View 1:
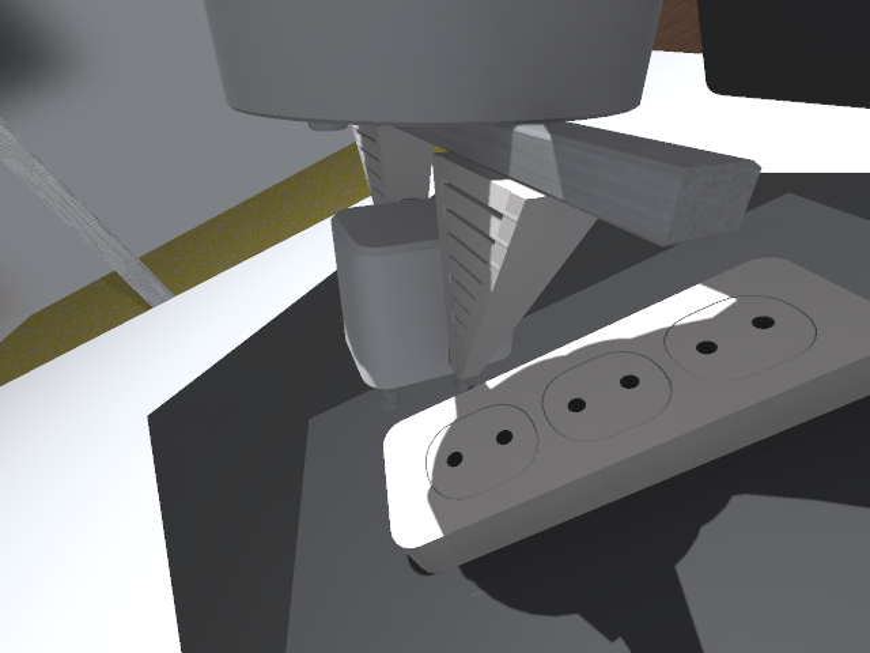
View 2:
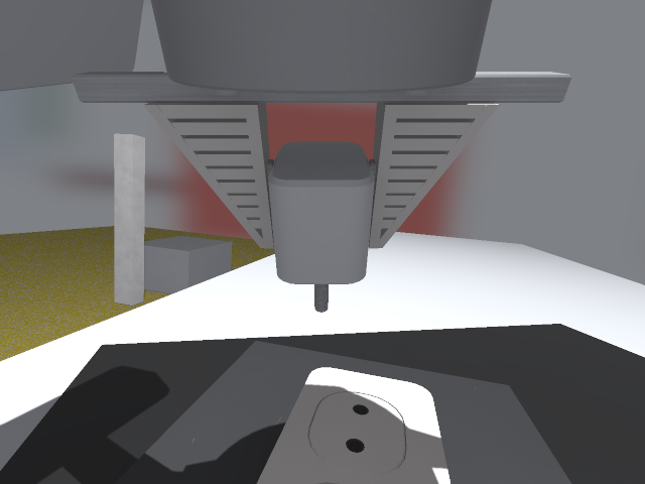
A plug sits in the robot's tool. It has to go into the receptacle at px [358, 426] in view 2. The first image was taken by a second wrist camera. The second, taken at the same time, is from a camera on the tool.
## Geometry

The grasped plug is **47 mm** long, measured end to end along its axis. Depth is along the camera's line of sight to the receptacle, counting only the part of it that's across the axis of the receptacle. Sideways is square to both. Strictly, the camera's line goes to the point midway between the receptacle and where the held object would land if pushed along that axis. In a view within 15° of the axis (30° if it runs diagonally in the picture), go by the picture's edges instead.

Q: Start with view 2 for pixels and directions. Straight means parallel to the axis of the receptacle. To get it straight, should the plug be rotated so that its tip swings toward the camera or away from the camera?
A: Toward the camera

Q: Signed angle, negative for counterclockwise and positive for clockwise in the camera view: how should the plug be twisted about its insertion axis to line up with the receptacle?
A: 13°

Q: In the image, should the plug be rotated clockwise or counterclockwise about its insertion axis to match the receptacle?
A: clockwise

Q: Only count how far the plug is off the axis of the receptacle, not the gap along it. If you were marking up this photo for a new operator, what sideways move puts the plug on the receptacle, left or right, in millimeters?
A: Right, 17.2 mm

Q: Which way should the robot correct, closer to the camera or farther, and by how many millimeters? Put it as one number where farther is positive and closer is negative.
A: -2.9 mm

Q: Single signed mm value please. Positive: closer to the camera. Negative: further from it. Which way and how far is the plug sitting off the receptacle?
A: -2.9

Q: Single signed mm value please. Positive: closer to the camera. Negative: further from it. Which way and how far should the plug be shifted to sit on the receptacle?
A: 2.9

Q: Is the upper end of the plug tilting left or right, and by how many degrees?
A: Left, 2 degrees
